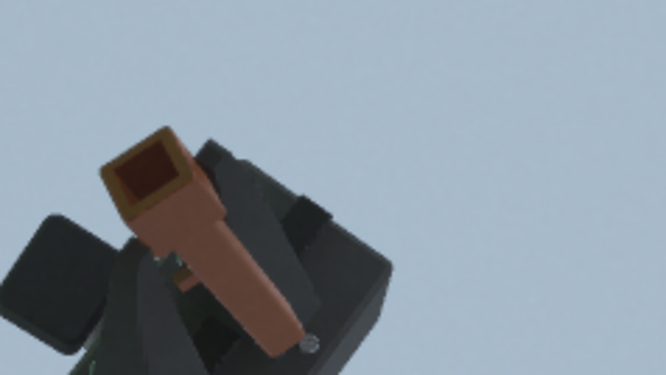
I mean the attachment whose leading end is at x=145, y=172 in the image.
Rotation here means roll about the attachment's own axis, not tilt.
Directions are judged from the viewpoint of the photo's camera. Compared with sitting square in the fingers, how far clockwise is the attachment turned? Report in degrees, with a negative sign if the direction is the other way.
26
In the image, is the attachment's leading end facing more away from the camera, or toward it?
Toward
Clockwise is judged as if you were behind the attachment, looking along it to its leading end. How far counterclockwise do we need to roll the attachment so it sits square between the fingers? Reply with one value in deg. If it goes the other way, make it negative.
-26
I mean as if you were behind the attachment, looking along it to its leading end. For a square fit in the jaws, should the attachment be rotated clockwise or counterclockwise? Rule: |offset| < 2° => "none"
Clockwise
